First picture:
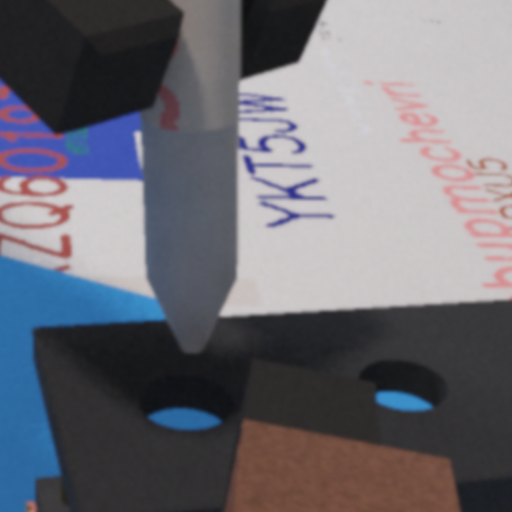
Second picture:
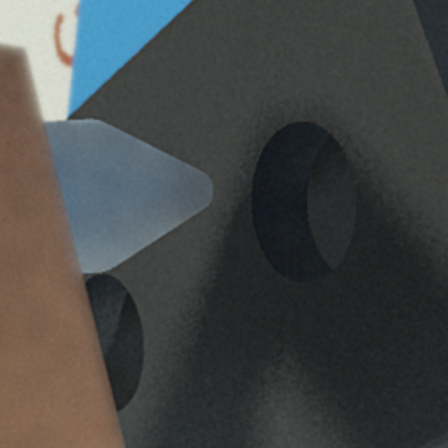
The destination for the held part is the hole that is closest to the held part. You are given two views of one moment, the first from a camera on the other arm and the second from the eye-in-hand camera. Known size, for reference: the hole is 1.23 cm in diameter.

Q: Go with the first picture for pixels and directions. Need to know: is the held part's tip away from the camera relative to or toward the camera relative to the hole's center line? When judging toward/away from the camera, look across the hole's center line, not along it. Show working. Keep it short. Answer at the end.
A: The first picture: tip at (192, 347), hole at (186, 401)
The second picture: tip at (200, 189), hole at (301, 202)
Let g be the gap along the axis, d the offset away from the first picture's camera, and s the offset to the right in the first picture
s ≈ 0.4 mm
In the first picture it looks 6.6 mm out along the axis: 0.83 g + 0.56 d = 6.6
In the second picture it looks -0.9 mm across the axis (down is positive): 0.99 d + 0.17 s = -0.9
Solving: g = 8.6 mm, d = -1.0 mm
So: toward
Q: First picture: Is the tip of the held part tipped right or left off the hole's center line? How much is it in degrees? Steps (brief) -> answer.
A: Tip at (192, 347)
30 mm back along its center line: (189, 108)
If it were straight, that would be at (208, 114)
The difference has a component of 19.7 px left
At about 9.16 px/mm, that's 19.7 / 9.16 = 2.2 mm
Its back end leans asin(2.2 / 30) = 4° that way, so its tip points right
So: right, 4°
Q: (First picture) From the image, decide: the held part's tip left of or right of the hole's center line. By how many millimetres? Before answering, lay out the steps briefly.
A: Tip at (192, 347), hole at (186, 401)
Gap along the axis ≈ 8.7 mm
Pushed straight in, it lands at (188, 406)
Its miss has a component of 2.9 px right
Scale that way ≈ 7.89 px/mm
Offset = 2.9 / 7.89 = 0.4 mm
So: right, 0.4 mm
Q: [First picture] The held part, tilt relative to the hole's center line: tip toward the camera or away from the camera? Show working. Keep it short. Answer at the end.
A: Tip at (192, 347)
30 mm back along its center line: (189, 108)
If it were straight, that would be at (208, 114)
The difference has a component of 5.7 px away from the camera
At about 3.42 px/mm, that's 5.7 / 3.42 = 1.7 mm
Its back end leans asin(1.7 / 30) = 3° that way, so its tip points toward the camera
So: toward
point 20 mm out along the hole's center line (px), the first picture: (195, 262)
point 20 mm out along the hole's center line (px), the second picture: (72, 202)
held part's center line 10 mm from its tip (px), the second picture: (91, 195)
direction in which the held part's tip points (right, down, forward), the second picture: [0.89, -0.02, 0.46]
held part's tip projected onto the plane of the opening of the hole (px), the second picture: (296, 190)
